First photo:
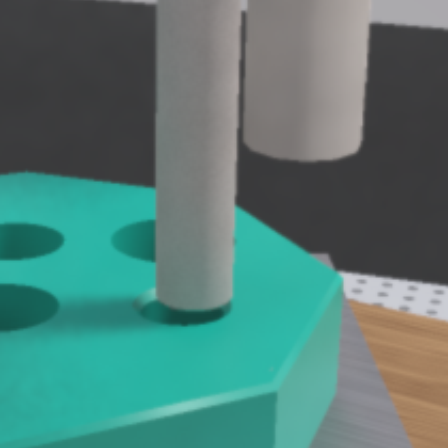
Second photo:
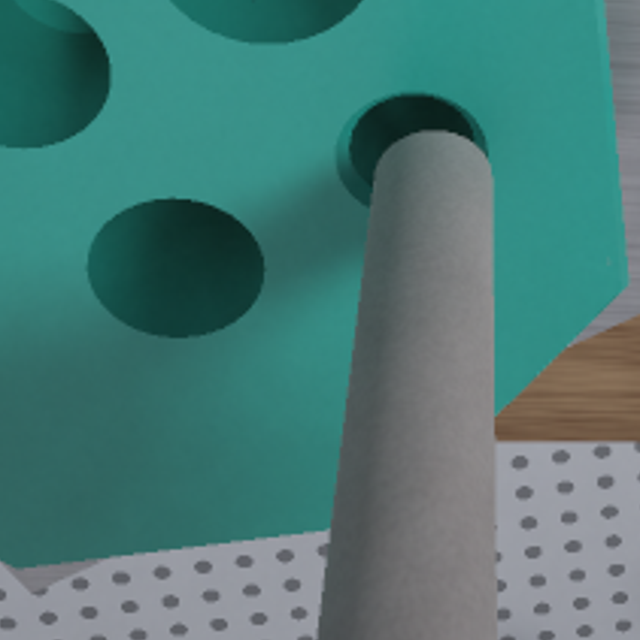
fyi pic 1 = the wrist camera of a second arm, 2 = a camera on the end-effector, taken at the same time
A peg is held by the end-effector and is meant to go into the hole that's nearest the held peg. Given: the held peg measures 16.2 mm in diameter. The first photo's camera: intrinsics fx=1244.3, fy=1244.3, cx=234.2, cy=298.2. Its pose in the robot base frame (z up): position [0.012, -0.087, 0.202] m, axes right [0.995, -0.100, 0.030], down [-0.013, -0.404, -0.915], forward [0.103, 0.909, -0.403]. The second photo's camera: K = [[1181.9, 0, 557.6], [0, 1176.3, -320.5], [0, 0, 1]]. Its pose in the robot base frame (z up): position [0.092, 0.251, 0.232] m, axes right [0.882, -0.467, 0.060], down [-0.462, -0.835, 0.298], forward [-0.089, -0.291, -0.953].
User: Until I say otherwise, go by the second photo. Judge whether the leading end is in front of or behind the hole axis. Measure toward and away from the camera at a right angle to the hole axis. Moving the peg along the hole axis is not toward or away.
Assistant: behind
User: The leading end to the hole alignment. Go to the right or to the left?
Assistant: left
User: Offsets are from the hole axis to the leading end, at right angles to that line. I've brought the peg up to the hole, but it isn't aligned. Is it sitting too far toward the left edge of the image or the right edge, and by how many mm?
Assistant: The right edge, 3 mm
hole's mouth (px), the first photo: (182, 304)
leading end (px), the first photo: (193, 297)
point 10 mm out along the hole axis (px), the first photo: (182, 261)
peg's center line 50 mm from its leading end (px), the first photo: (197, 63)
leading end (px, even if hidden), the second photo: (433, 175)
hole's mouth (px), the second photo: (411, 156)
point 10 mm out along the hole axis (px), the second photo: (407, 207)
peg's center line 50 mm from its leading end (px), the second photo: (413, 531)
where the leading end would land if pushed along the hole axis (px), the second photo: (434, 161)
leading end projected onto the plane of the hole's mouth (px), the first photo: (193, 309)
